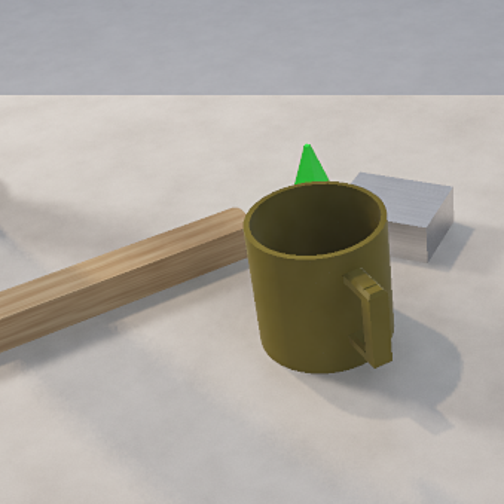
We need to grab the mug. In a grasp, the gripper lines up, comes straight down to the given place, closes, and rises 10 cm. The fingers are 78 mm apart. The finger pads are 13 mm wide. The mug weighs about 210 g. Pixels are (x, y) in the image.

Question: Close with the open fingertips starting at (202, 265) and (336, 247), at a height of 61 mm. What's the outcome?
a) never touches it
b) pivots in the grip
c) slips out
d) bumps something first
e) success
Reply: e
